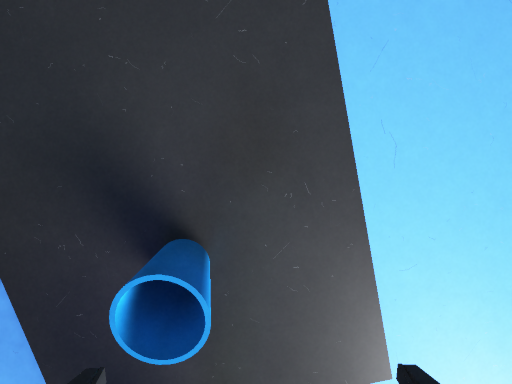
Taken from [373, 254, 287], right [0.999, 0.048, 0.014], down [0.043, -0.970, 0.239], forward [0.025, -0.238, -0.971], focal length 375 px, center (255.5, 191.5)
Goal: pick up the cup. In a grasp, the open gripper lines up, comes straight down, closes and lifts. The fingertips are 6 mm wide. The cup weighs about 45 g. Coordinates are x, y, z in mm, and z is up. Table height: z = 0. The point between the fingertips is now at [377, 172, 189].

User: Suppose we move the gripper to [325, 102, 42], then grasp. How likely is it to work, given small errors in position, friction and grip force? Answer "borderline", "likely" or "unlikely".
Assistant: likely
